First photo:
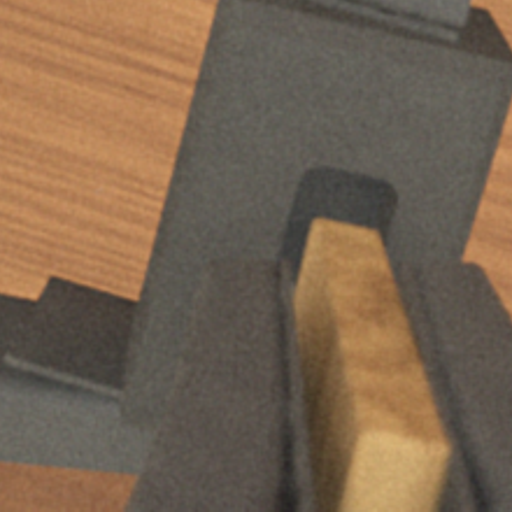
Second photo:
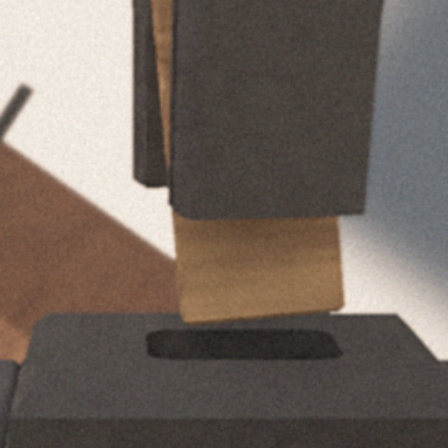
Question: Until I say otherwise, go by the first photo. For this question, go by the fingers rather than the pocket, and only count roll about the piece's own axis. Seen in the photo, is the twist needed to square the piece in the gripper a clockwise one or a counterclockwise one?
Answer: It's a counterclockwise twist.
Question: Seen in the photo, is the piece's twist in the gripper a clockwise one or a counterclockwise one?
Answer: It's a clockwise twist.
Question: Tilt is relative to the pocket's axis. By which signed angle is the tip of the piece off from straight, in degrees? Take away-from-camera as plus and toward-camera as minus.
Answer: +5.3°
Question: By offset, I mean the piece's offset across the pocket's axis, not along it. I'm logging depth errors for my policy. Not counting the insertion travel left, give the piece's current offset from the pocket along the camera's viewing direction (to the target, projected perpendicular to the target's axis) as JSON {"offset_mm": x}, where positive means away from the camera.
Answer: {"offset_mm": 1.6}
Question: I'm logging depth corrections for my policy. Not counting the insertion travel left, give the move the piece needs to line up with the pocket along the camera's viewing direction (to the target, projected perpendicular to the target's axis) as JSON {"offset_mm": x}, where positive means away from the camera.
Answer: {"offset_mm": -1.6}
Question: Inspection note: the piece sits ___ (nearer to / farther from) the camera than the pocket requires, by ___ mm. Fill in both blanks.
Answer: Farther from, 1.6 mm
